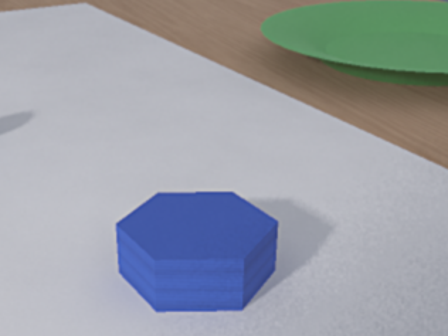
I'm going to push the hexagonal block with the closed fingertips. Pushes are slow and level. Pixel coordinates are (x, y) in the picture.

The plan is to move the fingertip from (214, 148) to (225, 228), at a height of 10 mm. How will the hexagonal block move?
It slides, and turns clockwise by about 15° (seen from above).
